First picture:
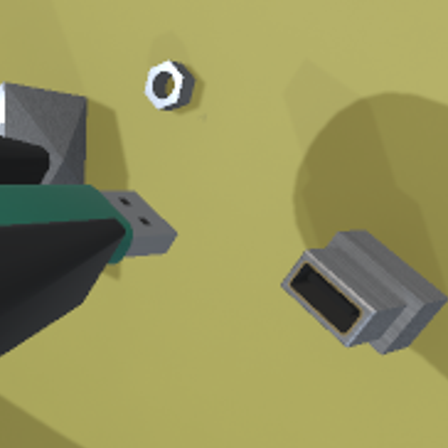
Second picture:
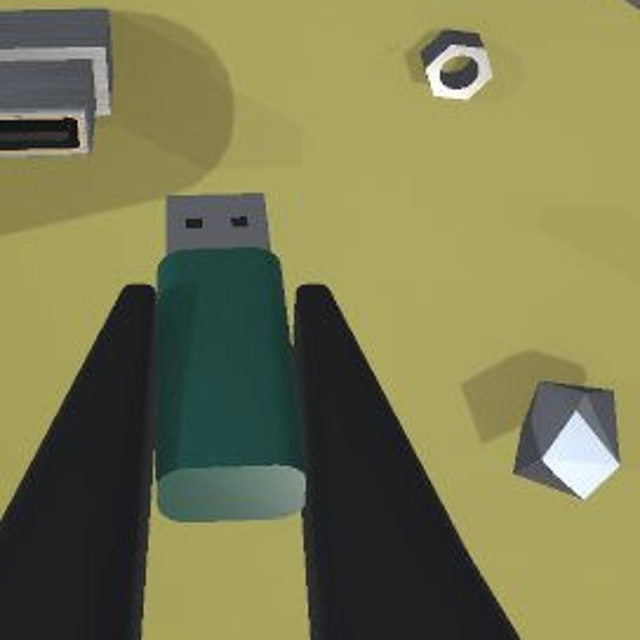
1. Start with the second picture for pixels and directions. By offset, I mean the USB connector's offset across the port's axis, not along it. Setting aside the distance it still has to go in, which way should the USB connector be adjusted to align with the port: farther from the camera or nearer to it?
Farther

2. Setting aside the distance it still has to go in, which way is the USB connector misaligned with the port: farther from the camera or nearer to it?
Nearer

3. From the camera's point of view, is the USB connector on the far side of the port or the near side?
The near side

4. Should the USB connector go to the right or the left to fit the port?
It should go to the left.
